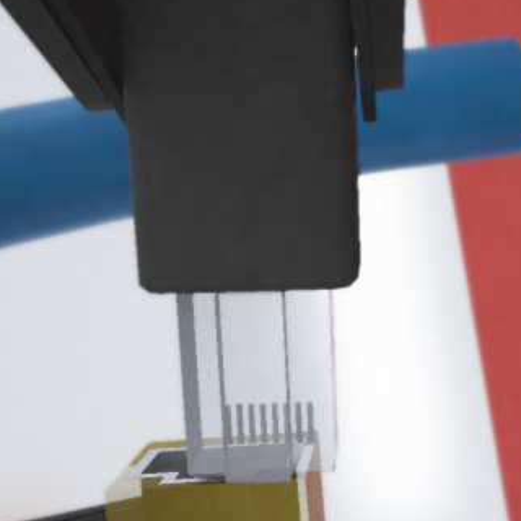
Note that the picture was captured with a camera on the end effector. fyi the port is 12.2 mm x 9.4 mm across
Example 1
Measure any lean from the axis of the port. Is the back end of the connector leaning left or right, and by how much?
Right, 2°

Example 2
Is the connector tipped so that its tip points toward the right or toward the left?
Its tip points toward the left.

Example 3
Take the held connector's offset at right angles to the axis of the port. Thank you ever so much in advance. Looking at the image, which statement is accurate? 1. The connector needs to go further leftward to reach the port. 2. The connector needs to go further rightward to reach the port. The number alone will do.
1

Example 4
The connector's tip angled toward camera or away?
away

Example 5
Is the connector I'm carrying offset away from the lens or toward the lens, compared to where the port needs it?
It's offset toward the lens.
